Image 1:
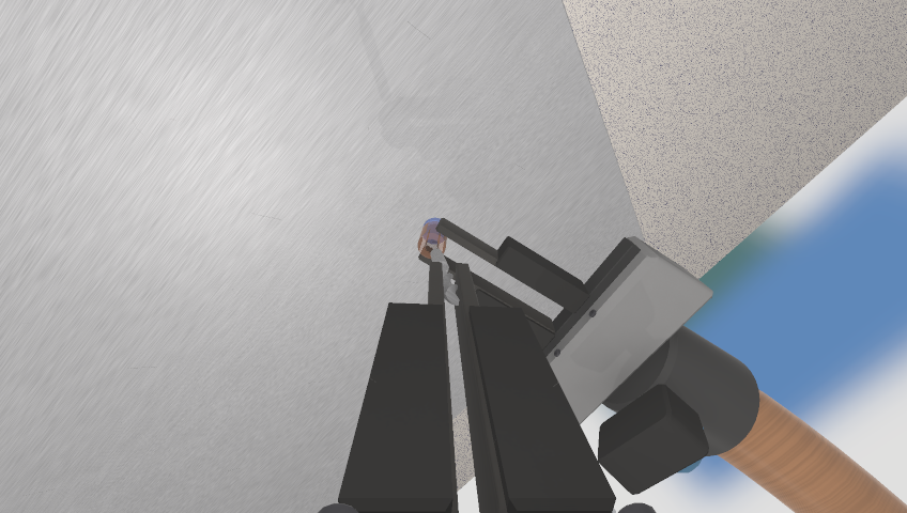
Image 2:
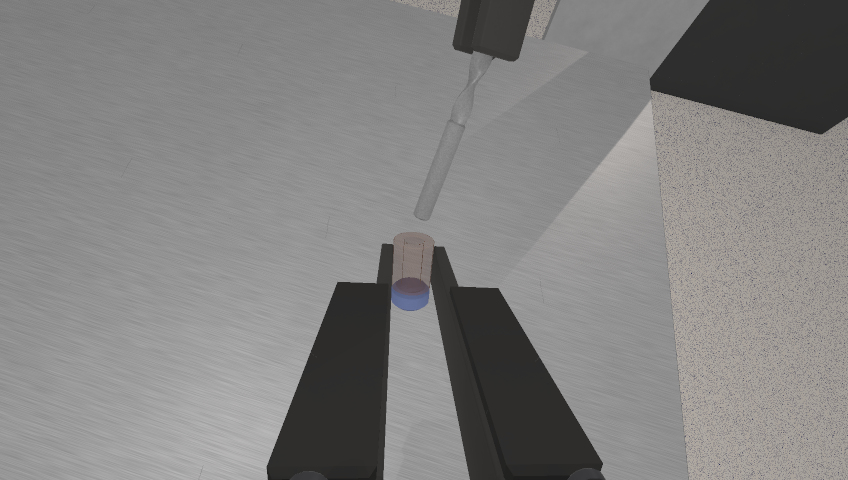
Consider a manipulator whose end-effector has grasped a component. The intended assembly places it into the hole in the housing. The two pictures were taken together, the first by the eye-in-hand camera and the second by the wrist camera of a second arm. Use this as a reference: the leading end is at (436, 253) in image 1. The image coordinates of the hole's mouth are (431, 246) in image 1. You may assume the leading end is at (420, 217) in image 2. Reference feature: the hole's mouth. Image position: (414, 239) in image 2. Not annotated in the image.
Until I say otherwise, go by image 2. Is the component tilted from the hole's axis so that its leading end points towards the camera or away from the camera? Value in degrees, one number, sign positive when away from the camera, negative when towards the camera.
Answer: -0.9

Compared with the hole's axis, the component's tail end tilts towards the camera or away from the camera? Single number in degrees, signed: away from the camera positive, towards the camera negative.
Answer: 0.9

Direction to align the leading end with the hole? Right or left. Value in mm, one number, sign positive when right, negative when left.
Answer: -2.0

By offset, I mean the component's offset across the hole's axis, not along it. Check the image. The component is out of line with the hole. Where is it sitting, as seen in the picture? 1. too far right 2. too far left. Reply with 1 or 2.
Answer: 1

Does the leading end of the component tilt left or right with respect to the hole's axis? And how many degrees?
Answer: Left, 15.5 degrees

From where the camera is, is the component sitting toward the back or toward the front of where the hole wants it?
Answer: front

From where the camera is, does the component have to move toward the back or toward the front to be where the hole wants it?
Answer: back
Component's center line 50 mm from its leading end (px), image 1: (444, 275)
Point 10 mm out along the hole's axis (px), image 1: (430, 253)
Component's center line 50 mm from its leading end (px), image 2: (472, 83)
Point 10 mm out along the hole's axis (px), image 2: (415, 216)
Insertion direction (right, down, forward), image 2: [-0.08, 0.91, 0.41]
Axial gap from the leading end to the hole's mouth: 10.8 mm
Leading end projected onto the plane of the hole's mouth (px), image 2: (418, 242)
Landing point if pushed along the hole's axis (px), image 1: (437, 246)
